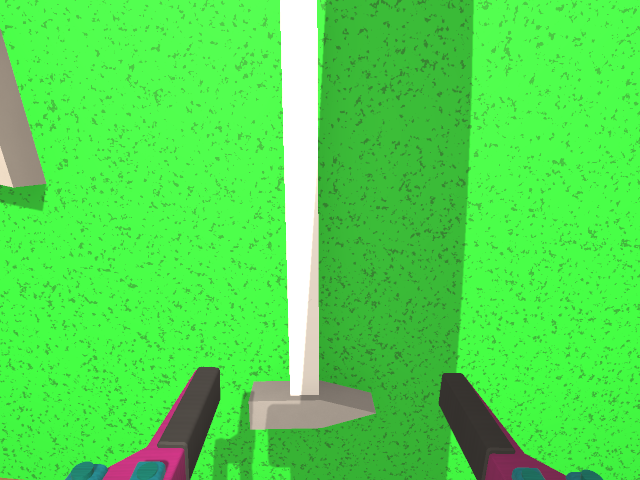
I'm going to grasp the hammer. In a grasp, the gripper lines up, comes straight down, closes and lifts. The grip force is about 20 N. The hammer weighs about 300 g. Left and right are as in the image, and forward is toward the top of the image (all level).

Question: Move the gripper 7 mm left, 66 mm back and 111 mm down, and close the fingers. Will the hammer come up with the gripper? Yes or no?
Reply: Yes

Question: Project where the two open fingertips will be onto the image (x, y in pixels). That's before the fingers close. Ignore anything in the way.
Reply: [255, 370] and [370, 373]

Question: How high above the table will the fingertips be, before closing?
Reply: 6 mm

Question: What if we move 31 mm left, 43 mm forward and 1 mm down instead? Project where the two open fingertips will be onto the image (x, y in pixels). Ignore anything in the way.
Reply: [122, 270] and [360, 278]

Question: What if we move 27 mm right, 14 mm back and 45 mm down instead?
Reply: [300, 353] and [461, 357]

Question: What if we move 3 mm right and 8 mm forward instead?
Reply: [228, 365] and [450, 370]

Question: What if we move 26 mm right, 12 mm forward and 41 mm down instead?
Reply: [295, 307] and [466, 312]

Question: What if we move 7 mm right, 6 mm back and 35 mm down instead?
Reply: [254, 348] and [427, 352]

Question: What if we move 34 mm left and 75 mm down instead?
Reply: [191, 303] and [335, 307]

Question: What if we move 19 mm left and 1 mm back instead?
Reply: [168, 387] and [388, 392]
